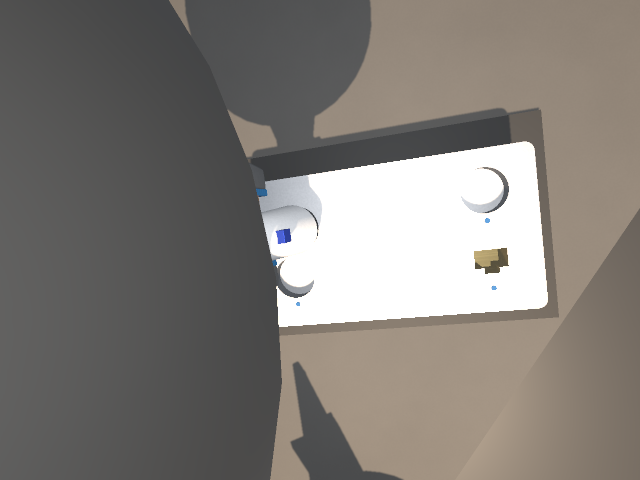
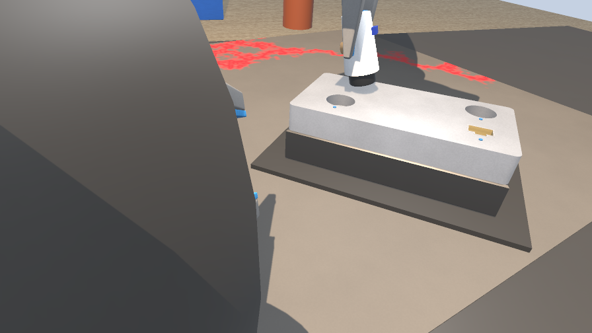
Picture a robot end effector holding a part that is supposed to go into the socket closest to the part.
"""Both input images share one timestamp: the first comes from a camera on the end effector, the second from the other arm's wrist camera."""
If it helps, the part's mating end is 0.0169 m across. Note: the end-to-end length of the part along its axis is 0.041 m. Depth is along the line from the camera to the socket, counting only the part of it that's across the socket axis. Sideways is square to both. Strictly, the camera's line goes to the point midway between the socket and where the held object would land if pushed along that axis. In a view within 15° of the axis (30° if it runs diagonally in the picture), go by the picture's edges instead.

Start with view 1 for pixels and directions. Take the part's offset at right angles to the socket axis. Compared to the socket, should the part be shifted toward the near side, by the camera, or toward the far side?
Toward the far side, 14.5 mm.

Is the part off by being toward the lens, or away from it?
Toward the lens, 14.5 mm.

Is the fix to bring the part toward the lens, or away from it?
Away from the lens, 14.5 mm.

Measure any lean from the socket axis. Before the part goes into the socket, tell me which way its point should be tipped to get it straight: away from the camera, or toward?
Away

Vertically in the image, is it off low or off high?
High

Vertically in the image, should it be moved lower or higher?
Lower
